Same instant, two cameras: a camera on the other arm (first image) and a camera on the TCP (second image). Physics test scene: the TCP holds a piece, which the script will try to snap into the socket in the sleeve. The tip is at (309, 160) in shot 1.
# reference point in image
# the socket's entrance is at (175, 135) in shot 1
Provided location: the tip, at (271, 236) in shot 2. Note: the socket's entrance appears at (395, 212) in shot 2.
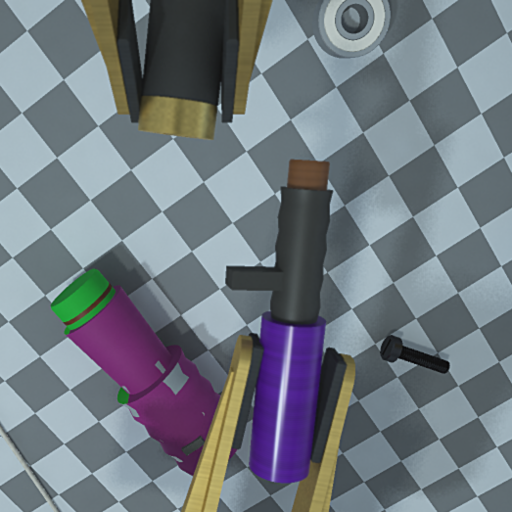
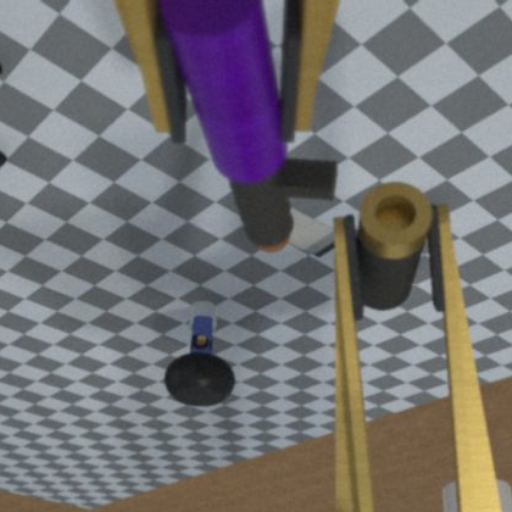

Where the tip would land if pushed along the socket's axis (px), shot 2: (272, 240)
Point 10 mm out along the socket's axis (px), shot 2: (400, 189)

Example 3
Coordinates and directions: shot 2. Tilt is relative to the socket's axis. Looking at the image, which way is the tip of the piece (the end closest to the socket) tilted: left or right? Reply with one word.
right

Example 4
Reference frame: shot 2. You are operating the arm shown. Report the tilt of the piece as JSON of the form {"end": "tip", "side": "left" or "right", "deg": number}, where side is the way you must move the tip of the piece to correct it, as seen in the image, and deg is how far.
{"end": "tip", "side": "left", "deg": 4}
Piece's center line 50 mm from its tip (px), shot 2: (234, 91)
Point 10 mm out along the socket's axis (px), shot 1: (170, 182)

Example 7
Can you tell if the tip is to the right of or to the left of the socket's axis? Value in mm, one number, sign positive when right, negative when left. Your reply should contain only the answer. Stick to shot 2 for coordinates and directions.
-28

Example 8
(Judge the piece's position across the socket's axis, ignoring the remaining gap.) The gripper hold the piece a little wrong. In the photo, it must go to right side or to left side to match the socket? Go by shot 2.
Right side
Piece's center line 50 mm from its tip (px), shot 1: (286, 386)
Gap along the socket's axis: 2 mm

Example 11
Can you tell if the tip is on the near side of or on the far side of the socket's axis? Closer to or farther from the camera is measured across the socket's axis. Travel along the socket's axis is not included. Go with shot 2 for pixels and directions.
Near side
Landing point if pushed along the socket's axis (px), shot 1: (311, 151)

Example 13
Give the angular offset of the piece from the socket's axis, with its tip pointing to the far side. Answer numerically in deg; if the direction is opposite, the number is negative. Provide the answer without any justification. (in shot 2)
0

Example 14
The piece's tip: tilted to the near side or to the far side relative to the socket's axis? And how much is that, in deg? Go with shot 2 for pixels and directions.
0°

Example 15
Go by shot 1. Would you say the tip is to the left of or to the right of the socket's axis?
Right
